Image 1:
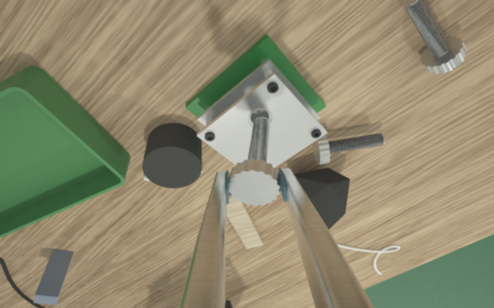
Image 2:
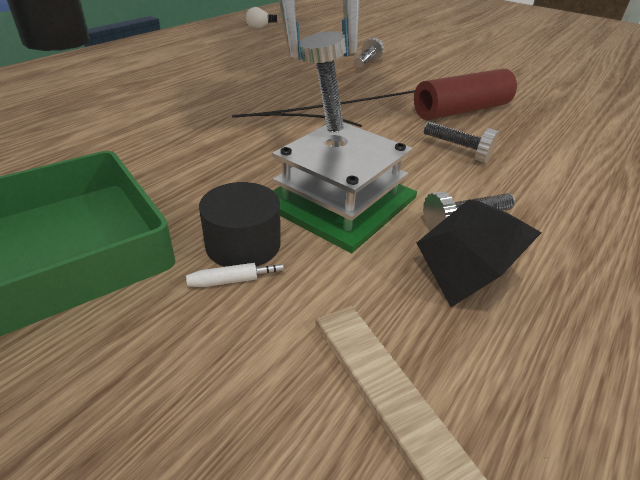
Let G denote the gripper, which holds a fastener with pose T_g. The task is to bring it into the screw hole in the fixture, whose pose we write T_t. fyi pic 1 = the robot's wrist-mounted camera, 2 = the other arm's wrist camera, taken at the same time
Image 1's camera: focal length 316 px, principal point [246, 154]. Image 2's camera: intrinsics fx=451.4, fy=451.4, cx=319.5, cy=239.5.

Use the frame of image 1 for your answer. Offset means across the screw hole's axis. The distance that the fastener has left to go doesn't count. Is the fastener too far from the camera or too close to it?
Too close to the camera, by 1.4 mm.
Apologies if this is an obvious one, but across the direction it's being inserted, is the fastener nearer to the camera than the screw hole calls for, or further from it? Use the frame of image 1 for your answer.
nearer
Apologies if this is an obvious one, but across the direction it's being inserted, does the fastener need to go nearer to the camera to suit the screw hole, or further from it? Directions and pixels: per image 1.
further
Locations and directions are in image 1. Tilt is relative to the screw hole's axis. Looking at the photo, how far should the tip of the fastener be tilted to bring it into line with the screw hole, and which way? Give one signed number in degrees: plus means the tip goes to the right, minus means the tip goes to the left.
-12°
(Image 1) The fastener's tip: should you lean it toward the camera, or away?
toward
